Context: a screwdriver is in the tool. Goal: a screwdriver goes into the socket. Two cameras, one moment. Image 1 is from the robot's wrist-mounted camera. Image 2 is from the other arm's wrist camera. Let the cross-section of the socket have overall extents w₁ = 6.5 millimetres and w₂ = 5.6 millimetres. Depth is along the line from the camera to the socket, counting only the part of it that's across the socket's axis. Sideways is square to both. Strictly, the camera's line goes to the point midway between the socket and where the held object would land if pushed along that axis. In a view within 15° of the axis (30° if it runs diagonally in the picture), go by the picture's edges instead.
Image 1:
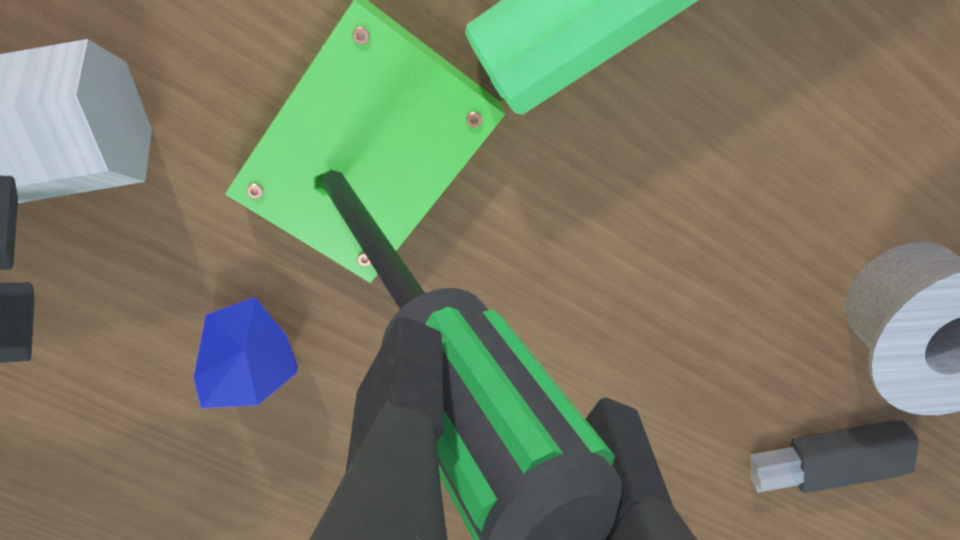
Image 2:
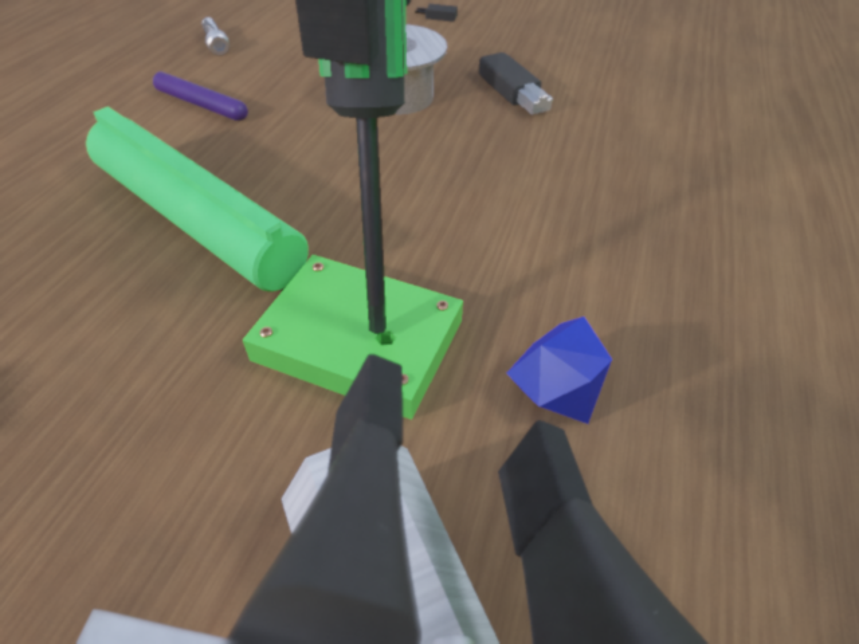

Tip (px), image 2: [377, 330]
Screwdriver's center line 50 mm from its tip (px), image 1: [399, 281]

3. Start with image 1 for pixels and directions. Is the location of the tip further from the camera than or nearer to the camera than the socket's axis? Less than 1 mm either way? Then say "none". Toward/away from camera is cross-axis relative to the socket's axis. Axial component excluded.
Nearer

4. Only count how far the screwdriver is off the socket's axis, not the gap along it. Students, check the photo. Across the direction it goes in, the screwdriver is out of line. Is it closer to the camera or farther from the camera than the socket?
Closer
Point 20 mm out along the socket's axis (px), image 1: [315, 216]
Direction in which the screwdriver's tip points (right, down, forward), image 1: [-0.42, -0.51, 0.75]
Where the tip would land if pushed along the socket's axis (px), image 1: [332, 176]

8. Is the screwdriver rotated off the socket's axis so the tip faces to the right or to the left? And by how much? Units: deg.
Left, 22°

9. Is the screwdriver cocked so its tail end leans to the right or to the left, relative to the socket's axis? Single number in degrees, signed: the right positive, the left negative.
22
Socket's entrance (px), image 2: [385, 337]
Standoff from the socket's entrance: 2.0 mm
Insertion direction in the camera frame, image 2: [-0.02, 0.66, 0.75]
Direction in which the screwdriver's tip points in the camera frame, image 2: [0.00, 0.89, 0.45]

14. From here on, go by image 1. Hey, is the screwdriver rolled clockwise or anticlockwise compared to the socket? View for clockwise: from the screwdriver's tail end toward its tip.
Anticlockwise

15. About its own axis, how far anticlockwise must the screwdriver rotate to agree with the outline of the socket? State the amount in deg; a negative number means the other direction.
-10
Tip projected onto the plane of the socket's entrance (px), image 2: [378, 334]
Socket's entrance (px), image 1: [325, 184]
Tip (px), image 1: [331, 179]
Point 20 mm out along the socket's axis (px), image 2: [382, 295]
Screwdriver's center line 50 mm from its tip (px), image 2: [369, 175]

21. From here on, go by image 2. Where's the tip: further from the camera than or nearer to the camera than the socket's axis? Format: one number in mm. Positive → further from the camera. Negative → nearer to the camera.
1.7

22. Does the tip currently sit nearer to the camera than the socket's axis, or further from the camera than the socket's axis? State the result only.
Further

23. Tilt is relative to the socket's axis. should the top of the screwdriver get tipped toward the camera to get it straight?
yes

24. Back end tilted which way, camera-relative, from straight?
Away from the camera.
